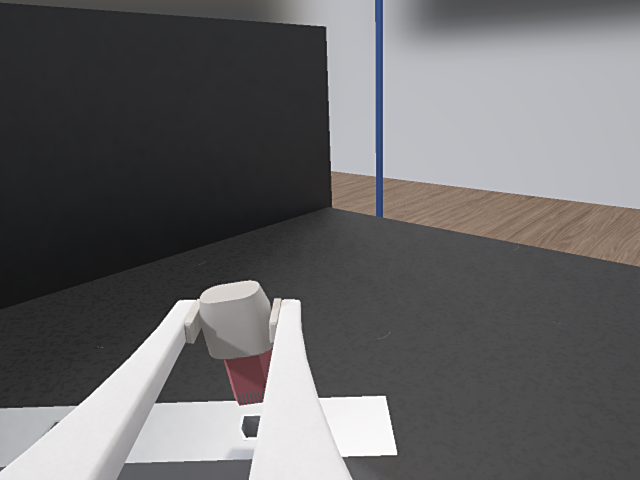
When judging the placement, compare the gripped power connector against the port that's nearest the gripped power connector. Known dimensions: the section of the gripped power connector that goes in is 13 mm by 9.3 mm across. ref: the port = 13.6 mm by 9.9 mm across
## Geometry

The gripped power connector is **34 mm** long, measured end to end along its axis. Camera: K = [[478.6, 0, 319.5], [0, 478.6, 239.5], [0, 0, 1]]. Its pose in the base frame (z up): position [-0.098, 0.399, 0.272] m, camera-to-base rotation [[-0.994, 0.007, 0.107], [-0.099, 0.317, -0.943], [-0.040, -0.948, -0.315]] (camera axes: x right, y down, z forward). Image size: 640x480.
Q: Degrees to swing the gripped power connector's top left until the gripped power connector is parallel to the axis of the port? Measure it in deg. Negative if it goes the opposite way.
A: -8

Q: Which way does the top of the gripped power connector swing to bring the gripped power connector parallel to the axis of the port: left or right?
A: right

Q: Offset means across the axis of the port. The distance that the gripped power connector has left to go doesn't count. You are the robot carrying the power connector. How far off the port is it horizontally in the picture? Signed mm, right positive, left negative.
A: -0.9 mm

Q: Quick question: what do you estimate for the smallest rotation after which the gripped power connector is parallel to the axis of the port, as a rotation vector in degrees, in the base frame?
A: [4, -7, 0]

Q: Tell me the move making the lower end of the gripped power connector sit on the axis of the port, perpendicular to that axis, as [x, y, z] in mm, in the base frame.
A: [0.2, -4.0, 0.0]

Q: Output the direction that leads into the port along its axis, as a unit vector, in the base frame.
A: [0.00, 0.00, -1.00]

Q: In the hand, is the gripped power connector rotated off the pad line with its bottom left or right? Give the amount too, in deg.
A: right, 9°

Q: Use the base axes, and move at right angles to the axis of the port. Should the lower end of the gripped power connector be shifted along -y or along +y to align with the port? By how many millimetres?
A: -y, 4.0 mm

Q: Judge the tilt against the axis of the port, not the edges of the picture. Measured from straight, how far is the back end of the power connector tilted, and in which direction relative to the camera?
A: 2°, toward the camera

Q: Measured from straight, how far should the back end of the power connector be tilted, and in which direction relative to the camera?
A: 2°, away from the camera

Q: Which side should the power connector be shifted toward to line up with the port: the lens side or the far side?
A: the far side

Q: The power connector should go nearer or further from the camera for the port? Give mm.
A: Further, 3.9 mm.

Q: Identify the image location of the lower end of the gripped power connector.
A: (257, 393)

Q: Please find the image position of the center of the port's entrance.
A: (263, 426)

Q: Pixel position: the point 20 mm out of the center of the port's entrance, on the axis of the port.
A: (258, 370)

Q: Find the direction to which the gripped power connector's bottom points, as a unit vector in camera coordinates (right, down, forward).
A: [0.17, 0.92, 0.36]

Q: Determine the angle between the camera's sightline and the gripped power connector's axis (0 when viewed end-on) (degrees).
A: 53°

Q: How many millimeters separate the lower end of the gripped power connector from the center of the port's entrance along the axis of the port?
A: 14.9 mm

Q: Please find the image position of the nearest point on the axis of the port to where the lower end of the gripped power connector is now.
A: (259, 385)

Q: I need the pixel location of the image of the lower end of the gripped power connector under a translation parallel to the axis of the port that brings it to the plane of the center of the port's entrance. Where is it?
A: (261, 435)

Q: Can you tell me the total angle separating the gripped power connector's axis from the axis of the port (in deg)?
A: 8°
